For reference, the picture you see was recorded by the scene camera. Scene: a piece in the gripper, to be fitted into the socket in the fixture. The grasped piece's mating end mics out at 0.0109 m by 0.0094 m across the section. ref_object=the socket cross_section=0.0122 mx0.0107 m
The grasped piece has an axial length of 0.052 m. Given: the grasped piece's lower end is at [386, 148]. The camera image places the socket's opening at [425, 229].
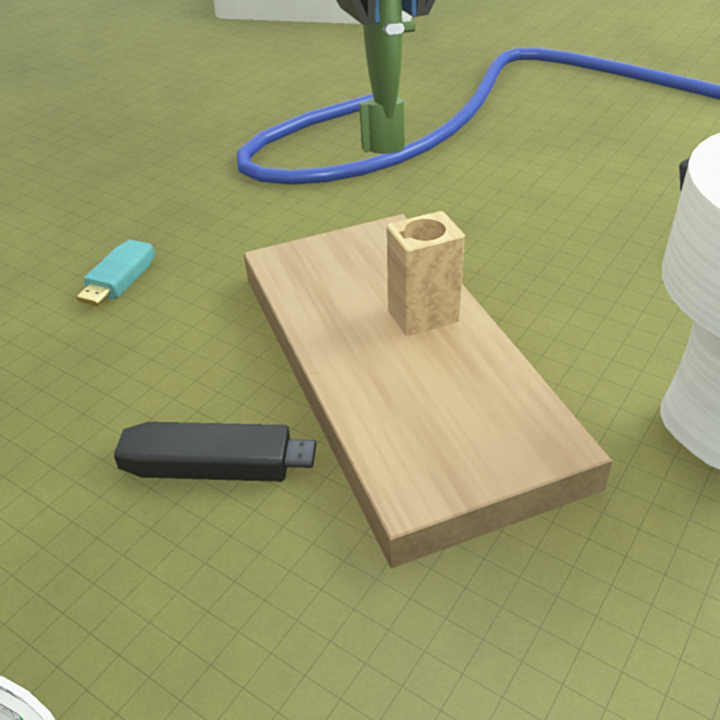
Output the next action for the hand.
Swing the piece's top 10 degrees toward the camera, pivoting on its tip. Roll it 9 degrees counterclockwise, as seen from its top. Move the piece 9.9 mm right and 9.6 mm toward the camera. Then push it straight in.
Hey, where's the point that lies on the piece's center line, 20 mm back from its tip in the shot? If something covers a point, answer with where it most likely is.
[383, 65]
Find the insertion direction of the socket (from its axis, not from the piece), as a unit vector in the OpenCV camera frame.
[0.04, 0.75, 0.67]
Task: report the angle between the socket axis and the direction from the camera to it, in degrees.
58 degrees
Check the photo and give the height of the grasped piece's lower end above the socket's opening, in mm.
17.9 mm
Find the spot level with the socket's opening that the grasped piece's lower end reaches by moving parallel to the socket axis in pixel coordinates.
[387, 210]
